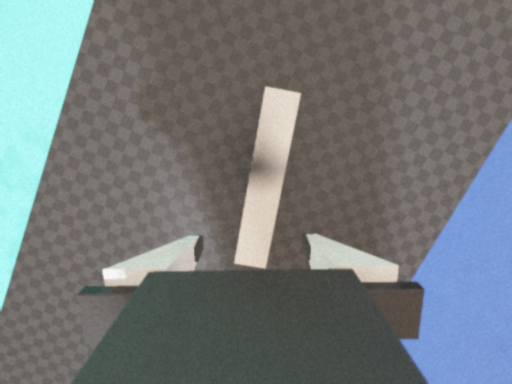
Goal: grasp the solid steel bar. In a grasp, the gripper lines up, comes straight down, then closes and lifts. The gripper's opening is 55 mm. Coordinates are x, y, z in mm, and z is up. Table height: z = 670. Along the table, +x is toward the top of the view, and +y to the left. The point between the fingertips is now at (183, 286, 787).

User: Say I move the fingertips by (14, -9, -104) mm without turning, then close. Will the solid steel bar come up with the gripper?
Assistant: Yes
